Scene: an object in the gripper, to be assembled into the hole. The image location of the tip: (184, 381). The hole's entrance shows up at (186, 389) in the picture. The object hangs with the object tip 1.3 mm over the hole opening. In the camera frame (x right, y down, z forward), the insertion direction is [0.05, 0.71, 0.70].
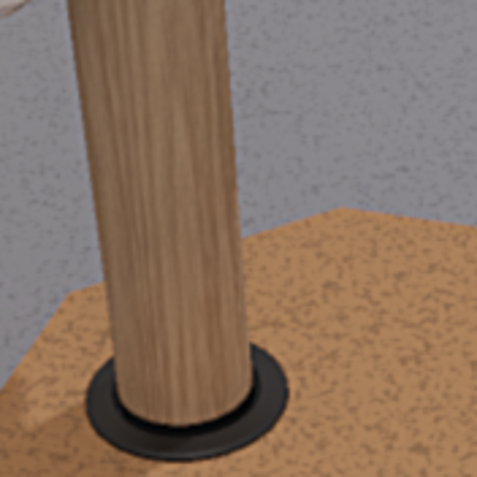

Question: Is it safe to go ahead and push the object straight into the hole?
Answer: Yes. It's lined up and straight, so push it straight in.
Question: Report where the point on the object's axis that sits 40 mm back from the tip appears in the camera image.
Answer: (154, 87)
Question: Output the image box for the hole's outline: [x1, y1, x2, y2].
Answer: [119, 348, 254, 432]
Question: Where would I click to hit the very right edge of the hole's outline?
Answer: (253, 382)
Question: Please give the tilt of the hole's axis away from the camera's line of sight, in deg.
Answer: 52°
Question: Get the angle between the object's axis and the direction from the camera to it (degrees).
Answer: 53°
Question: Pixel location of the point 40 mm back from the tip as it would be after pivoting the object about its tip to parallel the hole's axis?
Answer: (154, 87)
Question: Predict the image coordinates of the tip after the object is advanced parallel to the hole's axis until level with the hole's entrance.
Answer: (185, 389)
